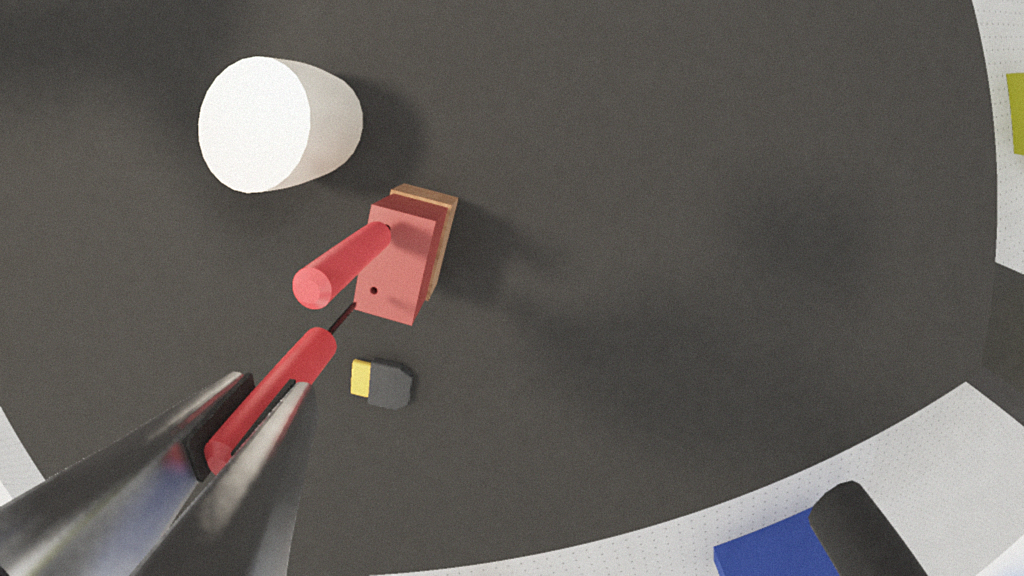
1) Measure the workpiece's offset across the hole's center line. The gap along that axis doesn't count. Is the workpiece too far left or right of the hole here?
left
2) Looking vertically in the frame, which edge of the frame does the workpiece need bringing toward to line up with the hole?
The bottom edge
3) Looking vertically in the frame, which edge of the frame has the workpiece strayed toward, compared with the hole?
The top edge
